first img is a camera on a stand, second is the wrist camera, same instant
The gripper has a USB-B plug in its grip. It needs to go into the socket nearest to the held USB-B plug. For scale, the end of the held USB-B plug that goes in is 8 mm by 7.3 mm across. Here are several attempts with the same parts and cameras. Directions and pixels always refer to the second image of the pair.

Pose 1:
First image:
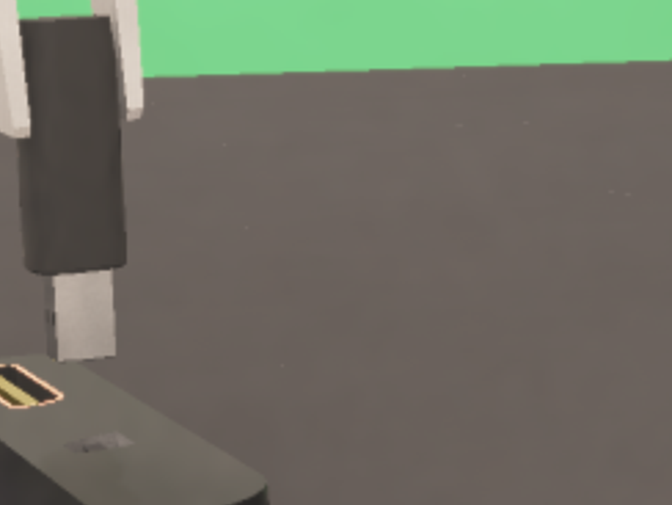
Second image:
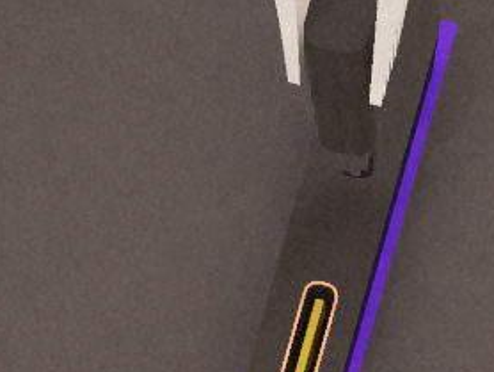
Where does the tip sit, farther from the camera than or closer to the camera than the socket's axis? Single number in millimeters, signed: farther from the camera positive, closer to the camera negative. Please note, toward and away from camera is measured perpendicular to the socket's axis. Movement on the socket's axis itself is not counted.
-4.3
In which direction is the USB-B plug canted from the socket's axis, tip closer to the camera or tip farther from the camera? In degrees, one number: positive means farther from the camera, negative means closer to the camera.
1
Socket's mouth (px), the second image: [358, 159]
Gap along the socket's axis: 11.0 mm

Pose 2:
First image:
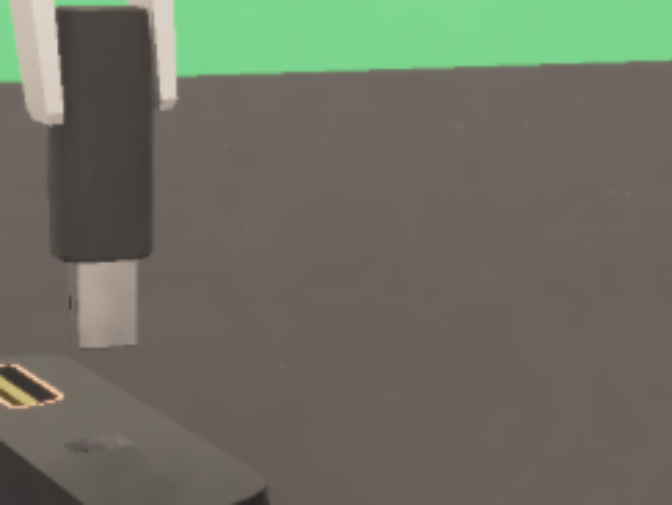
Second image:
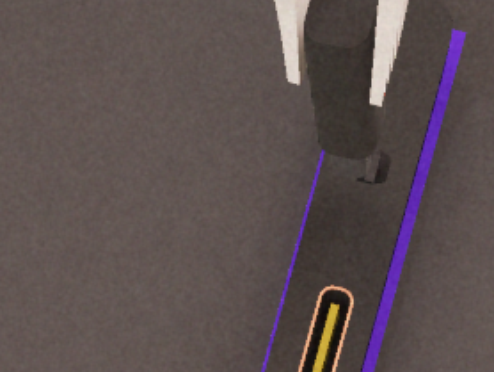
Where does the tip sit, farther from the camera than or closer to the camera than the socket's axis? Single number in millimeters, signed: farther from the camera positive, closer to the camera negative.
-5.4
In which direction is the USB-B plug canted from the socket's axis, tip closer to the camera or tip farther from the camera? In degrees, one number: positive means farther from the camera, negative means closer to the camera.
-1
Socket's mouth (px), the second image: [372, 166]
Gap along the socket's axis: 11.9 mm

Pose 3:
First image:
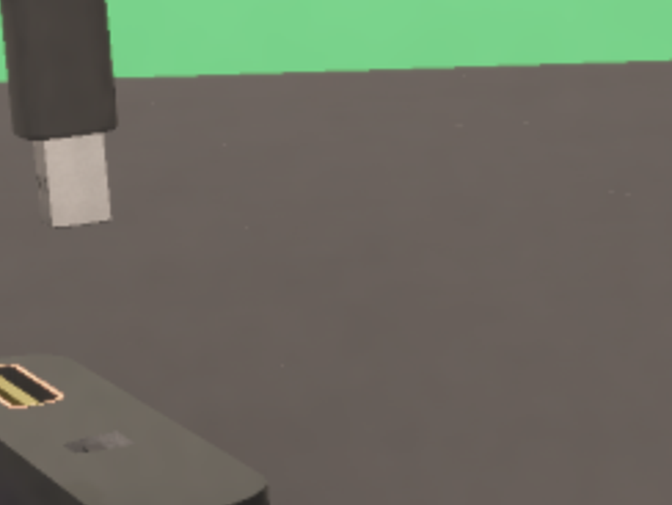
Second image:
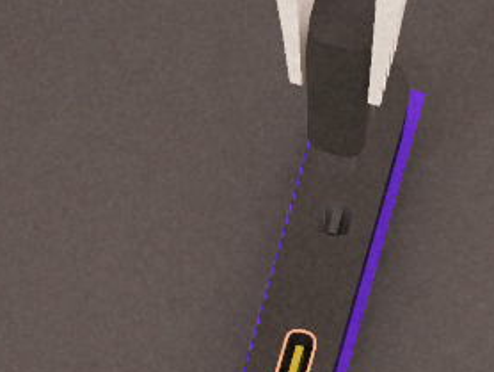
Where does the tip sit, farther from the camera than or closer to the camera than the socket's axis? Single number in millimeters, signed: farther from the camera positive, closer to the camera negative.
0.0
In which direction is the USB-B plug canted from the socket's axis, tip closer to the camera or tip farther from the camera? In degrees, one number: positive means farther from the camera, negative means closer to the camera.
0
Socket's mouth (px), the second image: [335, 219]
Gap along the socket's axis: 29.9 mm

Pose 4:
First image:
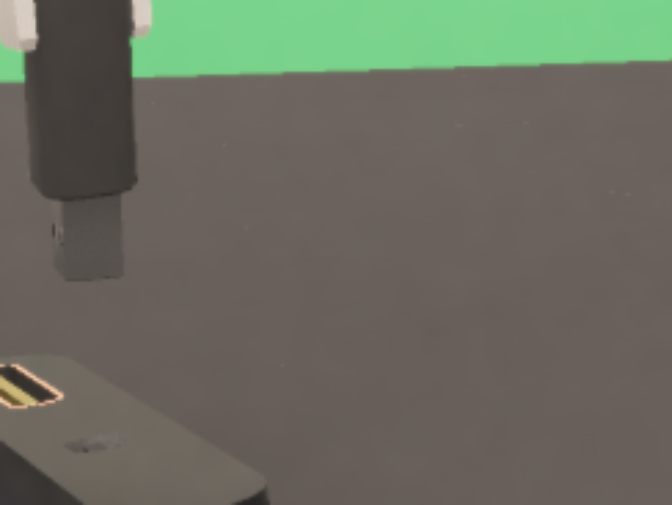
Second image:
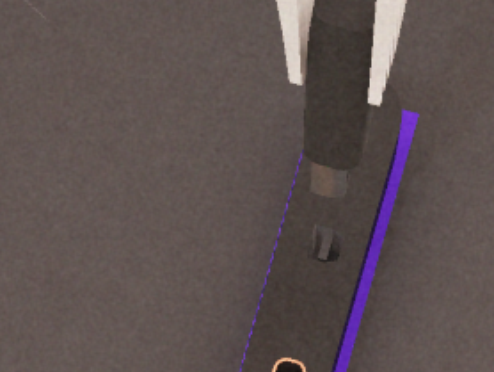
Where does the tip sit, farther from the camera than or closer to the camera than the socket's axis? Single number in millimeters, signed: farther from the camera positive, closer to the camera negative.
3.7
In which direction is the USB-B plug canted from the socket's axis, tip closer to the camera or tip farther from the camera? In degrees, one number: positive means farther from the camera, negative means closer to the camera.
-10
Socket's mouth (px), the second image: [325, 245]
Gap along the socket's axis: 23.8 mm

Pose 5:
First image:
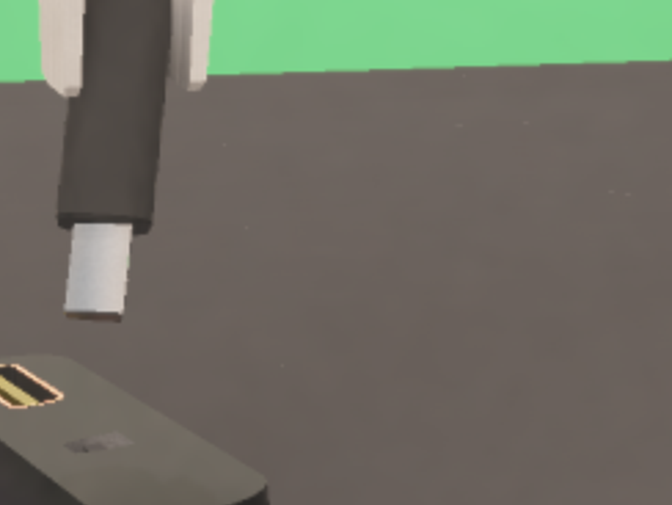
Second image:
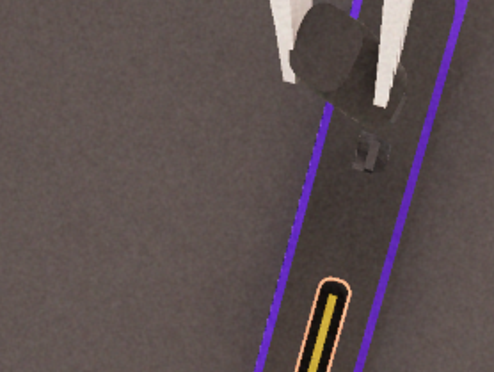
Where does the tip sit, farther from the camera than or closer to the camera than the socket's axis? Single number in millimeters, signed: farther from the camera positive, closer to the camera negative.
4.5
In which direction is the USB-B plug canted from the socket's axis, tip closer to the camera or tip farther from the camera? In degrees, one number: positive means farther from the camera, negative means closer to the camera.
15
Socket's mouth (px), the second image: [372, 154]
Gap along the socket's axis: 17.8 mm
